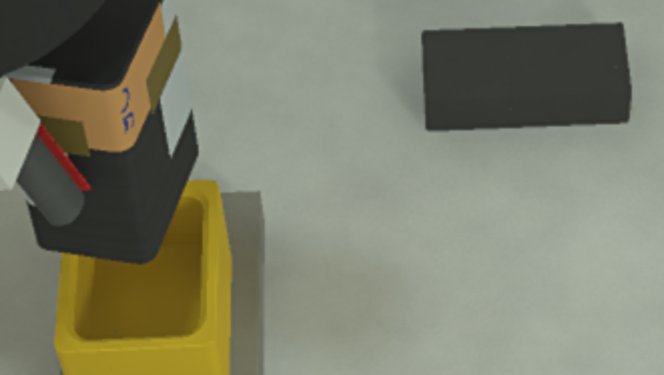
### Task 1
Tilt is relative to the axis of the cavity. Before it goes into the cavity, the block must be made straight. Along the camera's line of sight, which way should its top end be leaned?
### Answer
Toward the camera
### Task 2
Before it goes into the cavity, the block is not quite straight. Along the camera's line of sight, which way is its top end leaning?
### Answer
Away from the camera
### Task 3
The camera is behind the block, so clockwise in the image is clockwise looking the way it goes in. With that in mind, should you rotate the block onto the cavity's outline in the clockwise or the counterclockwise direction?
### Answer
Rotate it in the counterclockwise direction.
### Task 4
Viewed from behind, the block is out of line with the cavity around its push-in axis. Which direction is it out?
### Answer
Clockwise
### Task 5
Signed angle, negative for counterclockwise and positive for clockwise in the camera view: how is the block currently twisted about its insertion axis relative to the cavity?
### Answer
15°
